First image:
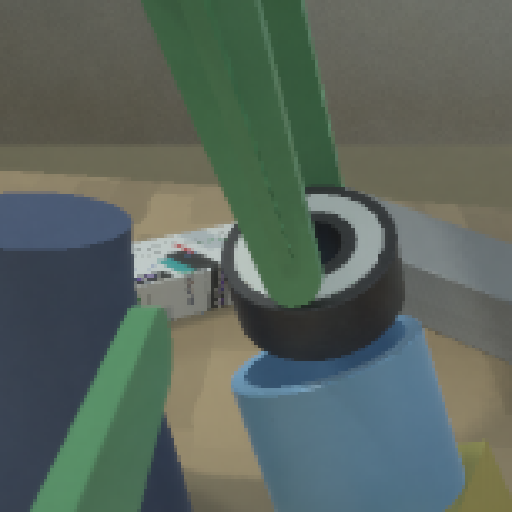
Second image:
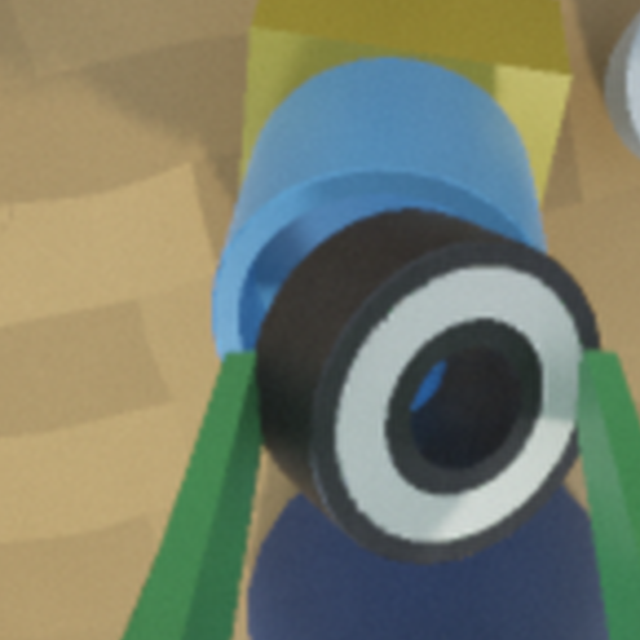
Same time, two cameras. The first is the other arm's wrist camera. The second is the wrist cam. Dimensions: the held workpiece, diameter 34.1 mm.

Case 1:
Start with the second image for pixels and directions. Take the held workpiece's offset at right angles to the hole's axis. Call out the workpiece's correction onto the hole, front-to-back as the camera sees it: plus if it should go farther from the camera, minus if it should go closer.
+3.2 mm
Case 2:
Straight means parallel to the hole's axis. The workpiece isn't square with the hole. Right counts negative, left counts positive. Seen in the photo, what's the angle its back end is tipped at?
-30°
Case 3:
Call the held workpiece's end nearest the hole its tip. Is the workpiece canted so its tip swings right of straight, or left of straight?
Left
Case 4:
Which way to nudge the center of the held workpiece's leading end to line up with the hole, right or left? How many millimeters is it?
left, 1.5 mm
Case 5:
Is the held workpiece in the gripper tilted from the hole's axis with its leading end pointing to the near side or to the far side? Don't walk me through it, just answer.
far side
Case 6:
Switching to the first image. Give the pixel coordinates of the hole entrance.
(325, 351)
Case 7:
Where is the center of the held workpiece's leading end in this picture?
(320, 296)
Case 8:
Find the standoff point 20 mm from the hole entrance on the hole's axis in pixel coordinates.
(295, 260)
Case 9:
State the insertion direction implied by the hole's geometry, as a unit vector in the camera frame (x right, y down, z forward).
[0.28, 0.92, 0.29]
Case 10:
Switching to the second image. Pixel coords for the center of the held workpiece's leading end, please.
(396, 363)
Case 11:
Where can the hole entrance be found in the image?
(384, 328)
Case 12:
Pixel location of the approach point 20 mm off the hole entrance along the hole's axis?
(379, 430)
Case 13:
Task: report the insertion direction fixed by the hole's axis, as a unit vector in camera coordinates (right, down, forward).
[0.00, -0.58, 0.81]
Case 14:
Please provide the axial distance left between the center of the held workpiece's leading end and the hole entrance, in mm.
12.1 mm
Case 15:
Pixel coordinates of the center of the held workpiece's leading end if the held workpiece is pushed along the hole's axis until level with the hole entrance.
(398, 305)
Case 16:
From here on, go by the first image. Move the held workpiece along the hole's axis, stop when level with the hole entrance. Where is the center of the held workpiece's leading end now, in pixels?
(338, 350)
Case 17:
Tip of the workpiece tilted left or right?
Left
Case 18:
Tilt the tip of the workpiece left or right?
Right
